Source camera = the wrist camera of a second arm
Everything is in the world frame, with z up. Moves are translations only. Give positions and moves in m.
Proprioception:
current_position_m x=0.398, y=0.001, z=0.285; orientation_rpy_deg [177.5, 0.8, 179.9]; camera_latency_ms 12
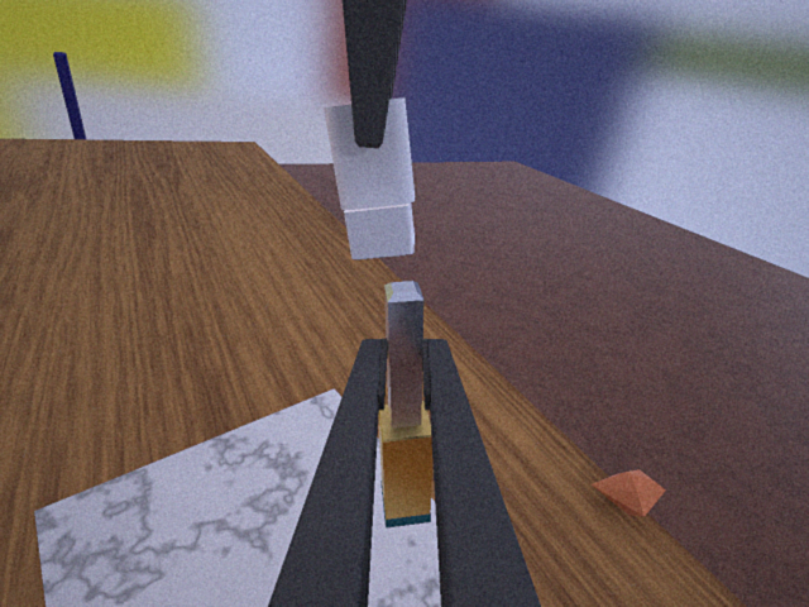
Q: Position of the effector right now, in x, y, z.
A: x=0.398, y=0.001, z=0.285

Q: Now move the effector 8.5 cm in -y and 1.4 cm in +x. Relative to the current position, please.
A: x=0.014, y=-0.085, z=0.000
